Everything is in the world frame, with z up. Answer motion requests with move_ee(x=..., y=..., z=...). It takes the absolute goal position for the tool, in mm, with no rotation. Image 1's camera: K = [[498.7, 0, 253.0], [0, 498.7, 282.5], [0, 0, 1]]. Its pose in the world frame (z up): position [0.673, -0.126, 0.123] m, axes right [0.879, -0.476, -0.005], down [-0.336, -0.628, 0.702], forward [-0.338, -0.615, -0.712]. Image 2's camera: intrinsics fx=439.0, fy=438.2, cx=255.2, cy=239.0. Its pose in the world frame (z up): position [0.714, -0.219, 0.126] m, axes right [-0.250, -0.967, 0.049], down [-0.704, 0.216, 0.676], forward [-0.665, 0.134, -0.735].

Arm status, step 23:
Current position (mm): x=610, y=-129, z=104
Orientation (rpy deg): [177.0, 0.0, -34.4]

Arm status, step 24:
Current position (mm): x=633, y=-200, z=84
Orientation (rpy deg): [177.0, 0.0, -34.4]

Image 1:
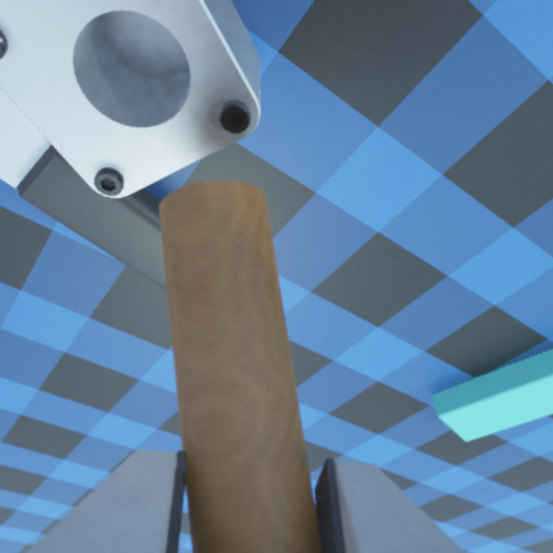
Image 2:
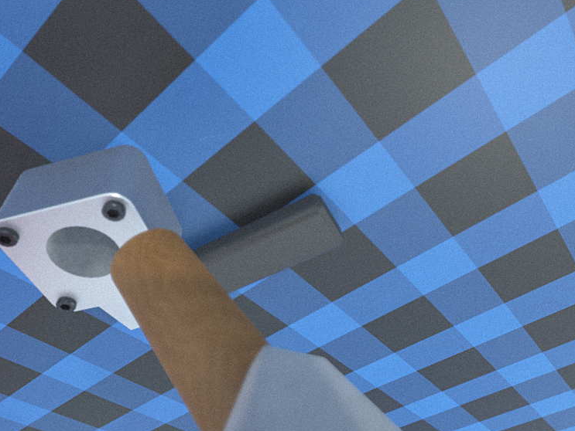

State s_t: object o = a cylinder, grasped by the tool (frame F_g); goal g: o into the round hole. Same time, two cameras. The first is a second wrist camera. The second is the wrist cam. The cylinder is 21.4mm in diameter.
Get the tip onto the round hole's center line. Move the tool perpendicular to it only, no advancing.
move_ee(x=629, y=-175, z=84)
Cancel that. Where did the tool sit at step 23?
x=610, y=-129, z=104
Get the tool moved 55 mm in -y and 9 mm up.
move_ee(x=633, y=-255, z=93)
